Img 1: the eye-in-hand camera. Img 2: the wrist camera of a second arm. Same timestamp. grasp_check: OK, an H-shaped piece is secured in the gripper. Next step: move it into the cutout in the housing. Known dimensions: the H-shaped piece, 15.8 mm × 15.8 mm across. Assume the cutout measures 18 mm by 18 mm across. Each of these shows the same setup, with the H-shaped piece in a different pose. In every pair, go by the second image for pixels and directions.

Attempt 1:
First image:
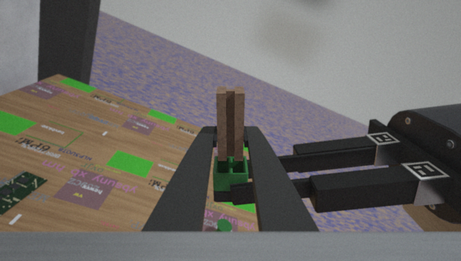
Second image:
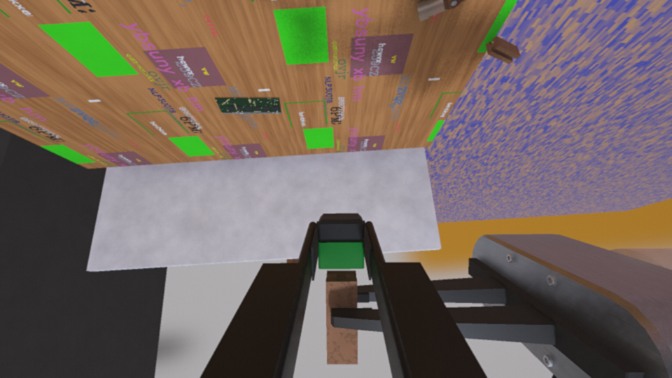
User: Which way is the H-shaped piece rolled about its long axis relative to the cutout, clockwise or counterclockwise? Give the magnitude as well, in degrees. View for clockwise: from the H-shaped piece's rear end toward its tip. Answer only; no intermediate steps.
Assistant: 0.0°
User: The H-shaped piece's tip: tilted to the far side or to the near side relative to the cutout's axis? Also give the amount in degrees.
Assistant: 0.0°
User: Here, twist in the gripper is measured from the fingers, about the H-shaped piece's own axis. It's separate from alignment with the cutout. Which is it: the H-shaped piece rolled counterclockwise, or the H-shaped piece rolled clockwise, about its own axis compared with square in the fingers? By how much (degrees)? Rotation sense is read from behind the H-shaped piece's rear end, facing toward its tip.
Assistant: 0.0°
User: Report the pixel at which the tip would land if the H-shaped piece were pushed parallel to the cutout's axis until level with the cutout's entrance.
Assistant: (341, 261)

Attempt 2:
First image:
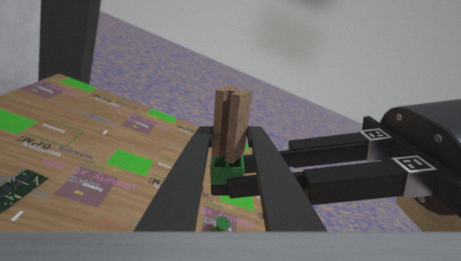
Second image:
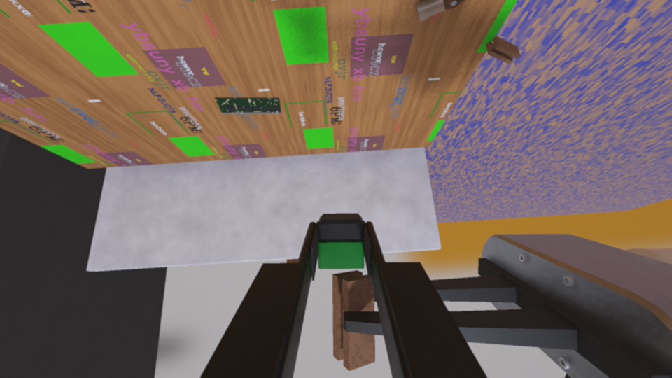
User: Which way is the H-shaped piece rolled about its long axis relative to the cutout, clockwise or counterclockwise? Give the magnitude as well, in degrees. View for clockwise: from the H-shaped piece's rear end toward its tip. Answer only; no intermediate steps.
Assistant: 30.6° clockwise
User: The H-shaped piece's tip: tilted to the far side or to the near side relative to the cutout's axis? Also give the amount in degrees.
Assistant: 5.1° to the far side
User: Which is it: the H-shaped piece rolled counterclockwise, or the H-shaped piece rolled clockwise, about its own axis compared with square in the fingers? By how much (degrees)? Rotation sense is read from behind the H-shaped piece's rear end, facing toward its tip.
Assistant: 30.6° clockwise
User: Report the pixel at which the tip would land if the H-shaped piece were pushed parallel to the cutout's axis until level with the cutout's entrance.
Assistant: (352, 261)

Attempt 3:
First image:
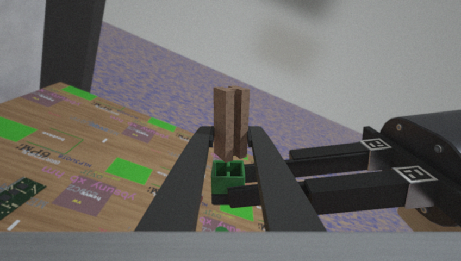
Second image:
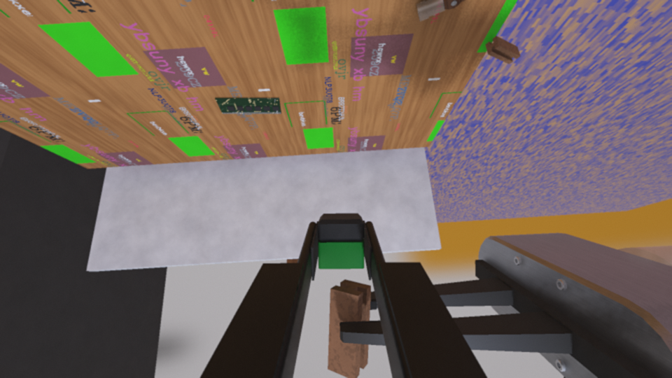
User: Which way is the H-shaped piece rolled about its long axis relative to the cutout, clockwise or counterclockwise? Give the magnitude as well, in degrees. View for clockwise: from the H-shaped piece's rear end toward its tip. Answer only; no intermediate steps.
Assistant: 29.4° counterclockwise
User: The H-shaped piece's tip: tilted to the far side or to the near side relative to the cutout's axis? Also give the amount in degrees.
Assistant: 0.5° to the far side
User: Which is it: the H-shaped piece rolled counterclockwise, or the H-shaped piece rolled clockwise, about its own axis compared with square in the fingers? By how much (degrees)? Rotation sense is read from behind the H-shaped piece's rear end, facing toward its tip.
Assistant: 29.4° counterclockwise
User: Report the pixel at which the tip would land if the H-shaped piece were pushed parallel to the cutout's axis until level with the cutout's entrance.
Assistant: (350, 262)

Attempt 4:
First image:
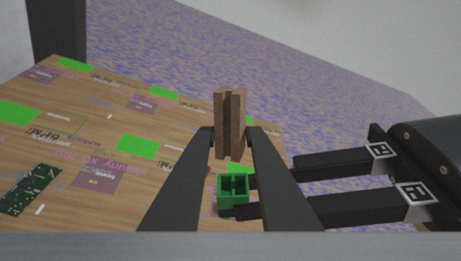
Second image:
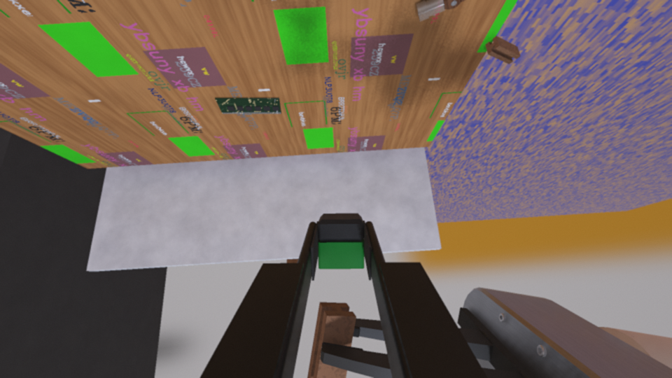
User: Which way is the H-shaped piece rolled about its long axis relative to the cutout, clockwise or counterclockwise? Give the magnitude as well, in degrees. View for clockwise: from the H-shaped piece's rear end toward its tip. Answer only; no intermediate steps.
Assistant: 17.3° clockwise
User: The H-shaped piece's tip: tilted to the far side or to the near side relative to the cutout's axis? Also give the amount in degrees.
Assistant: 2.6° to the far side
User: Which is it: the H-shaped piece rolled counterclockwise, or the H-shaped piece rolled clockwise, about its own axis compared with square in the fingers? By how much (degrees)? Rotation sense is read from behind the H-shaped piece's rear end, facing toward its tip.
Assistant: 17.3° clockwise
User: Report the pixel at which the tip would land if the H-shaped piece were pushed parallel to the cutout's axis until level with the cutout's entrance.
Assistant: (336, 261)

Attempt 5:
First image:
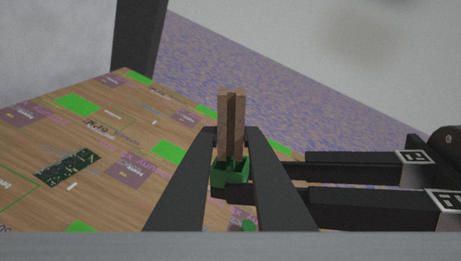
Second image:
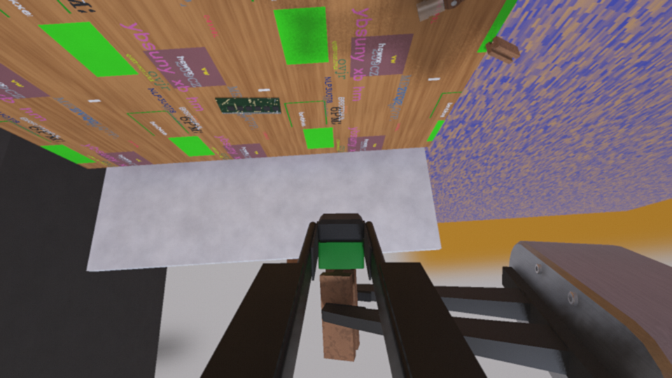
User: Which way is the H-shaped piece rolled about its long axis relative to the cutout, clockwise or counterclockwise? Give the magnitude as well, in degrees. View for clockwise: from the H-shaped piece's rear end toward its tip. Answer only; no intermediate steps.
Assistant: 14.3° counterclockwise
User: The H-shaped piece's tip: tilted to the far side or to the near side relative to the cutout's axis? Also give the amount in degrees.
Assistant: 2.0° to the far side
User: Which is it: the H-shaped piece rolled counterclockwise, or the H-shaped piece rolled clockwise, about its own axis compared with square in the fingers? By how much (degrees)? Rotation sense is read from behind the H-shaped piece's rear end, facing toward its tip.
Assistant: 0.0°
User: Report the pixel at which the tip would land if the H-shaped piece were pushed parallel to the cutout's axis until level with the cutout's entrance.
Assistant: (338, 261)
